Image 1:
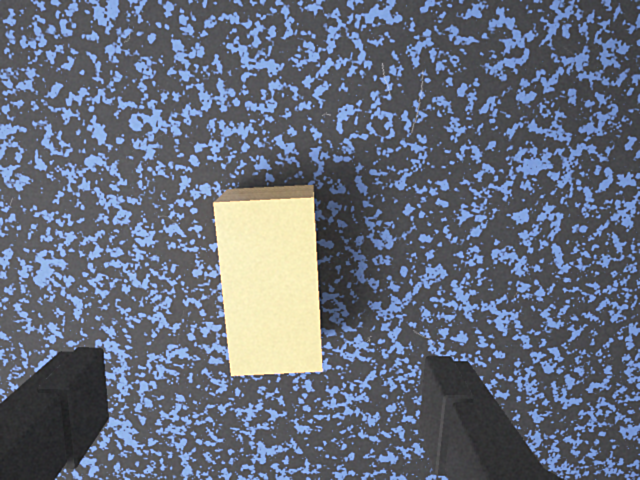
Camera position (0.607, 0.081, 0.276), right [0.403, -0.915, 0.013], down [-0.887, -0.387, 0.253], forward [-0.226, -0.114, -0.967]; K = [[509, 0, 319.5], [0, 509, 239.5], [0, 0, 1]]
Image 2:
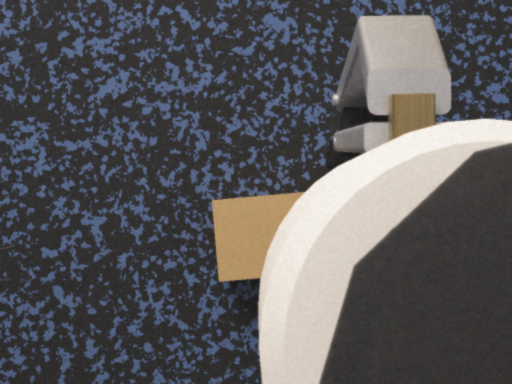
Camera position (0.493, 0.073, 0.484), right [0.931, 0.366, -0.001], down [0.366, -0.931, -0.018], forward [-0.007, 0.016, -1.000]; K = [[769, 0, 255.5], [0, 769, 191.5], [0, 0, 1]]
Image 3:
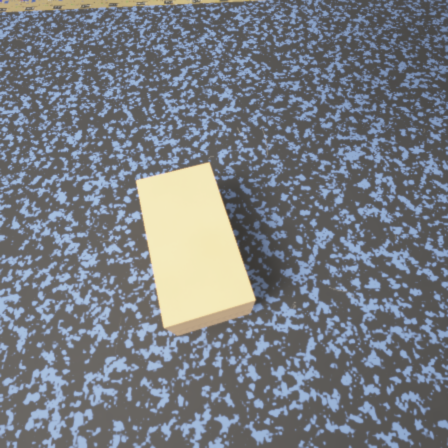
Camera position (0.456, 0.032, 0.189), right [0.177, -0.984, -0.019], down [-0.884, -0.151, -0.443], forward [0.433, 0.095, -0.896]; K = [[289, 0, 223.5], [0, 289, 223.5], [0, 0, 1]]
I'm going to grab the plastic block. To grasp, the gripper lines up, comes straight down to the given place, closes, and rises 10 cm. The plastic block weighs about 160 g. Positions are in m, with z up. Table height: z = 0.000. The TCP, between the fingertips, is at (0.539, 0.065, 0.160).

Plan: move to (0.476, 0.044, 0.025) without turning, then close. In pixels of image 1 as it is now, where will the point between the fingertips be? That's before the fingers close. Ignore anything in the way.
(279, 362)

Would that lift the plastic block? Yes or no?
Yes

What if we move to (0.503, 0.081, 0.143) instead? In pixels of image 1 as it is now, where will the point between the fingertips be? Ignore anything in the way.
(176, 435)

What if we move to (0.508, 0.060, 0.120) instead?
(254, 403)
